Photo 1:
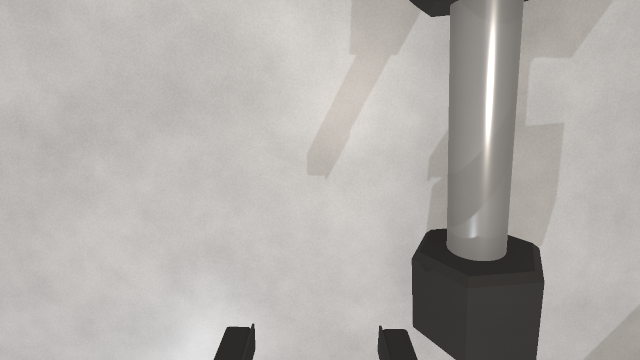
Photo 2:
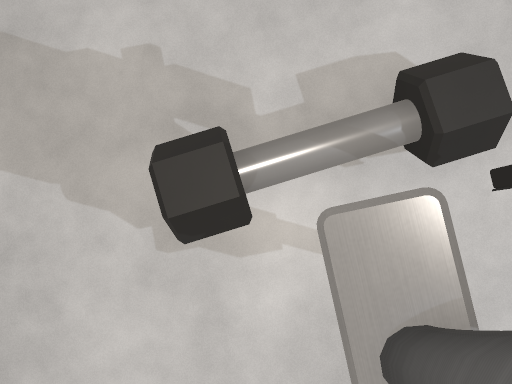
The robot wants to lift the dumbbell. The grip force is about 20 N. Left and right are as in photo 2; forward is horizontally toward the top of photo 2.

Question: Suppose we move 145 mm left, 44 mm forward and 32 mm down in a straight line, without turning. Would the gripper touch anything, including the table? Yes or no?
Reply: Yes
